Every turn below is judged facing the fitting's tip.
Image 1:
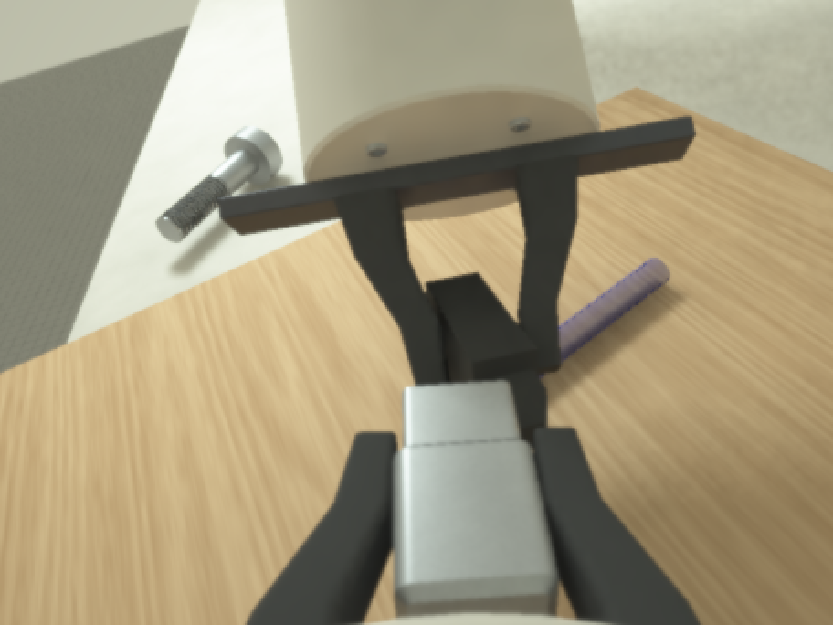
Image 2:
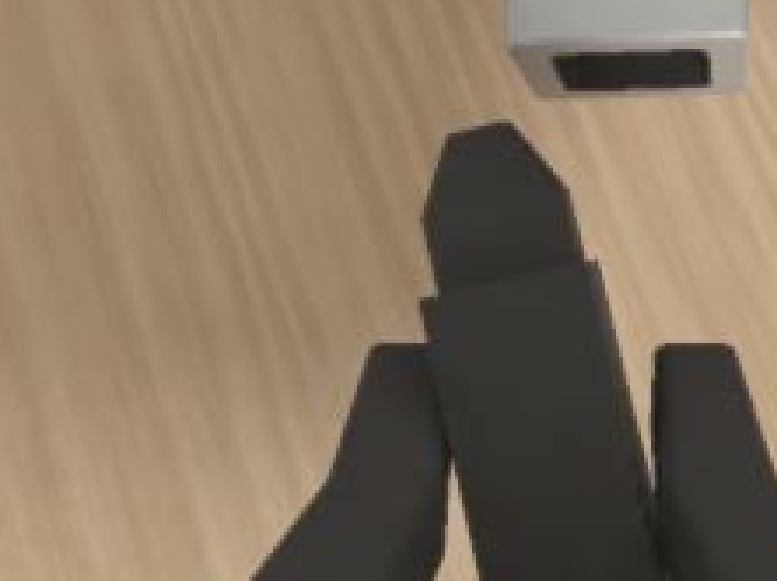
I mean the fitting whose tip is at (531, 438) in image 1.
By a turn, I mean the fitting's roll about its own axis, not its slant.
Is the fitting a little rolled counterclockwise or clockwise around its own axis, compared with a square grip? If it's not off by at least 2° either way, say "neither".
Clockwise
